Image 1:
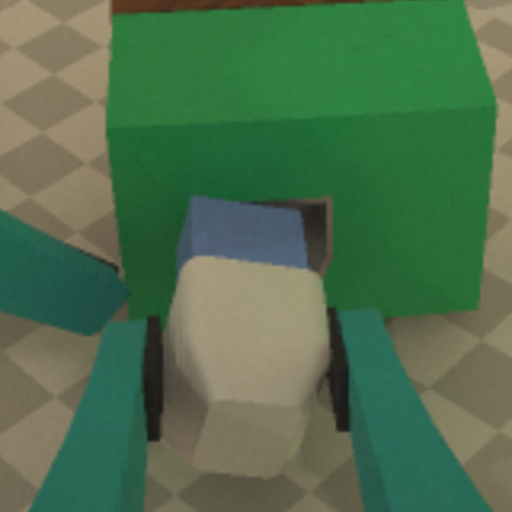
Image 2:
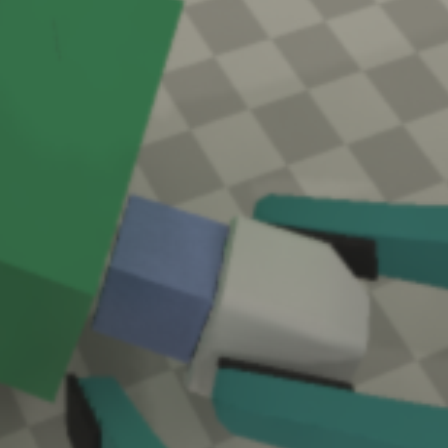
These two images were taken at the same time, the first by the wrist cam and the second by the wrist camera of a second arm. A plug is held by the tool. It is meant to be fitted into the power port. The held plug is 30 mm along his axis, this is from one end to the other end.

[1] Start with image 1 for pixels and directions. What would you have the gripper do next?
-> Swing the plug's tail end 3 degrees further from the camera, pivoting on its tip. Roll it 15 degrees anticlockwise, as seen from its tail end. Move the plug 4 mm to the right and 2 mm further from the camera. Then push it straight in.
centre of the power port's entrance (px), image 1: (270, 251)
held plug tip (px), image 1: (233, 247)
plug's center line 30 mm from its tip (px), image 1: (245, 437)
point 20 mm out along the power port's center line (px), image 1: (281, 375)
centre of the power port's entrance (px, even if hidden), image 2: (106, 240)
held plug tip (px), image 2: (108, 266)
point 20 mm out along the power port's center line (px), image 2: (258, 296)
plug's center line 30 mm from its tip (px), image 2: (350, 348)
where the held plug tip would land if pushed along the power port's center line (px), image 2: (99, 263)
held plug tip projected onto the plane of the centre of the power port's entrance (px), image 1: (232, 241)
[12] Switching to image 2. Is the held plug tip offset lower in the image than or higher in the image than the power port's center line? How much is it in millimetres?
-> lower, 3 mm
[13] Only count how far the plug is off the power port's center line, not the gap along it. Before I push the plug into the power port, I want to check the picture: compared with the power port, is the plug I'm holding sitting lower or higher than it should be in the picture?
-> lower
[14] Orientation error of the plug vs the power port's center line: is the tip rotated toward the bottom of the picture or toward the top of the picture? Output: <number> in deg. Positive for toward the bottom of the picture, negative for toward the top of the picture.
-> 1
